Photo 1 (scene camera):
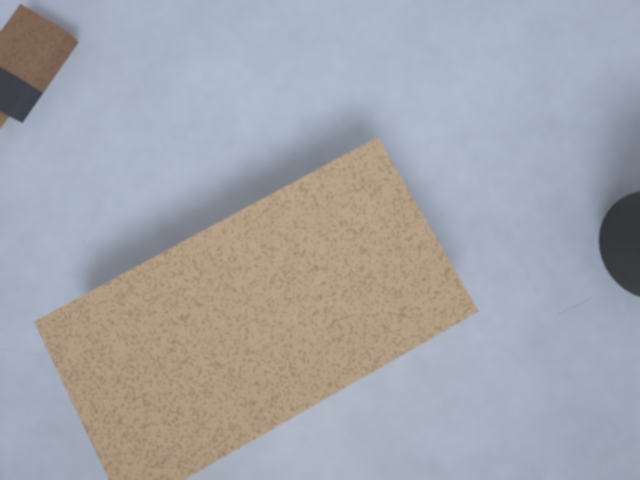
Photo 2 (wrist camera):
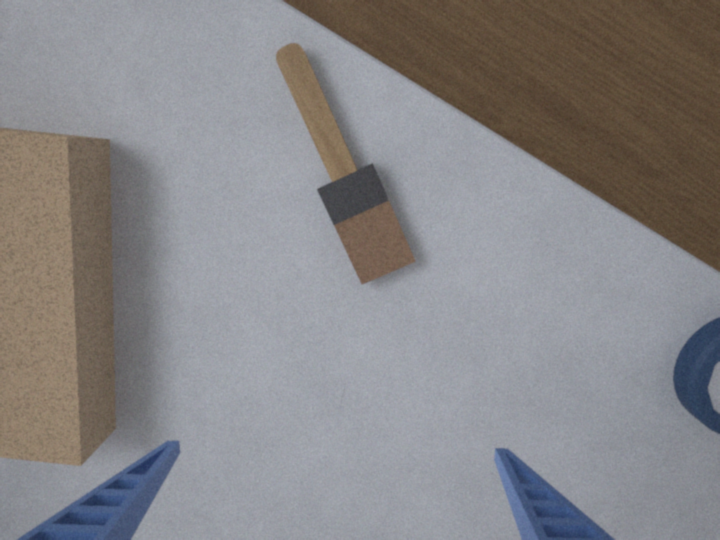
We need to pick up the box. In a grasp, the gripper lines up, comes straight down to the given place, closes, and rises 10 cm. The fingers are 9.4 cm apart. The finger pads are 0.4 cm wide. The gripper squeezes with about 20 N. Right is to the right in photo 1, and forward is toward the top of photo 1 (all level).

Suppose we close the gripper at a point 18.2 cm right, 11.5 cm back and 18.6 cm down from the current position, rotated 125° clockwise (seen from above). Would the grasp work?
No
